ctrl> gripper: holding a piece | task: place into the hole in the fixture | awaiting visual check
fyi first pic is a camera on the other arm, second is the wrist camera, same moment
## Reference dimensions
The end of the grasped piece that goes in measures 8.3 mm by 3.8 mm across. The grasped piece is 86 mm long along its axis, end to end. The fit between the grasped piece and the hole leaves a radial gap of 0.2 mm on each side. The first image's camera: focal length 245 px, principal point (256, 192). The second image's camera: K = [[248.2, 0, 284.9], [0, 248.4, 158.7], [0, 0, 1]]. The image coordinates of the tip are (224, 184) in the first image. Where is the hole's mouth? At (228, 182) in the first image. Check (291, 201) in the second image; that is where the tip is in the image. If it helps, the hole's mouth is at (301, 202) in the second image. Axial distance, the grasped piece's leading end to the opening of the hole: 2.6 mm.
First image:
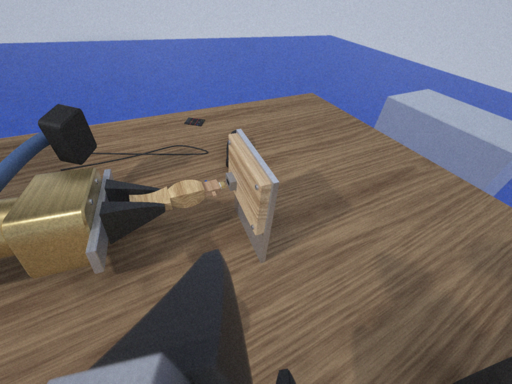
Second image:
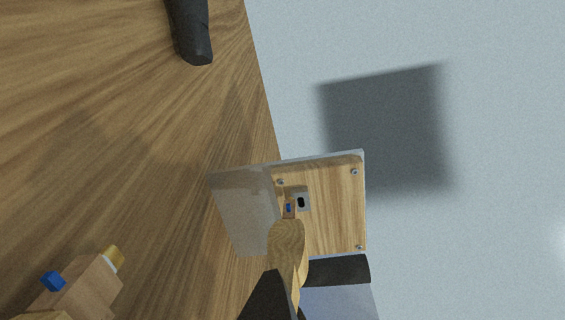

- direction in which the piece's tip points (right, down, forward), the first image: [0.92, -0.24, 0.31]
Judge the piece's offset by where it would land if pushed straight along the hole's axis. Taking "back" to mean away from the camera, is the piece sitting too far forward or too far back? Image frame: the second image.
too far forward
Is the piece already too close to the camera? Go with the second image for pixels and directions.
Yes
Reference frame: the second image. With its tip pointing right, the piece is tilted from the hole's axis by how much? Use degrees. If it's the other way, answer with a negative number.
2.1
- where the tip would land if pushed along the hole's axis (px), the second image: (291, 199)
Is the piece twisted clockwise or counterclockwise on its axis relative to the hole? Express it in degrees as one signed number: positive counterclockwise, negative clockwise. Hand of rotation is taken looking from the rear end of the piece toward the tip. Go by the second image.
-3.1
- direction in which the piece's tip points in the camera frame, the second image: [0.06, -0.50, 0.87]
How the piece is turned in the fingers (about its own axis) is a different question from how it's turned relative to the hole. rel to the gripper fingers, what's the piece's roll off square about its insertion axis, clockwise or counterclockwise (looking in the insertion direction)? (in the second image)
clockwise
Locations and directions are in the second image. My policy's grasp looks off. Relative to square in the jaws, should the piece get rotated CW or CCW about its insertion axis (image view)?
CCW
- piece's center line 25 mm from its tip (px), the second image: (289, 231)
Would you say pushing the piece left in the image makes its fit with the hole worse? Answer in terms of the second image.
Yes
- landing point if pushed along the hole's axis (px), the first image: (226, 184)
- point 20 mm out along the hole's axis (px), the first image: (207, 186)
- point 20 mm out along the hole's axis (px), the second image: (302, 224)
